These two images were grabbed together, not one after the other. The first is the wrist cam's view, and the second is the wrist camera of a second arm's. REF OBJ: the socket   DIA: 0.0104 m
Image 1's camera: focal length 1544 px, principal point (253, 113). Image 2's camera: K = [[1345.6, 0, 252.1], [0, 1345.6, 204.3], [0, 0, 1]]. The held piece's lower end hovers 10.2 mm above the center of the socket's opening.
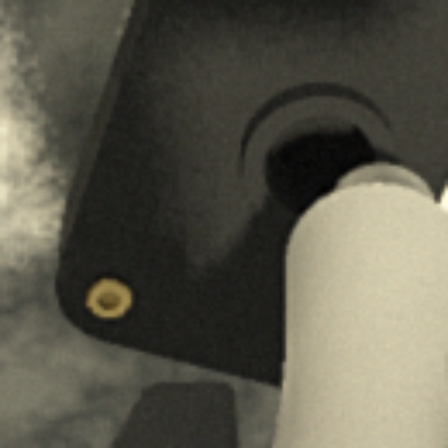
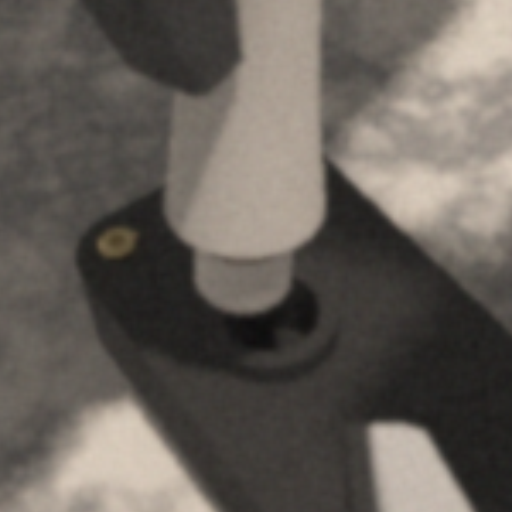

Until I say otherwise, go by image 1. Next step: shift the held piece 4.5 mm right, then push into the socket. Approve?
Not yet. That move goes the wrong way. Swing the held piece's back end 9 deg right and 4 deg farther from the camera, pivoting on its leading end. Shift the held piece 4.5 mm left. Then push it straight in.
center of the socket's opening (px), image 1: (320, 167)
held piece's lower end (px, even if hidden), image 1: (382, 210)
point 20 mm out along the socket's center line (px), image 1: (344, 281)
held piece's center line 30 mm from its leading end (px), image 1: (368, 412)
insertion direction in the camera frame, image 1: [-0.06, -0.42, 0.90]
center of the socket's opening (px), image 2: (271, 311)
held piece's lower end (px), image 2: (243, 280)
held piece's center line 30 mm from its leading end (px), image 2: (248, 19)
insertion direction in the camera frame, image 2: [0.10, 0.68, 0.73]
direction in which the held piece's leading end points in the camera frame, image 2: [-0.02, 0.76, 0.65]
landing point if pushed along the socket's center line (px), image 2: (253, 344)
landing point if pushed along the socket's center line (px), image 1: (367, 156)
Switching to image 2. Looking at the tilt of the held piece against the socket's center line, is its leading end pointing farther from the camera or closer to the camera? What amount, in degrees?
closer, 6 deg
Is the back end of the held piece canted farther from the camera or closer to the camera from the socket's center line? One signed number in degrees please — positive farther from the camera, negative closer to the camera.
6
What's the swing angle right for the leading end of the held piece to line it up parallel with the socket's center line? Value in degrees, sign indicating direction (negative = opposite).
8
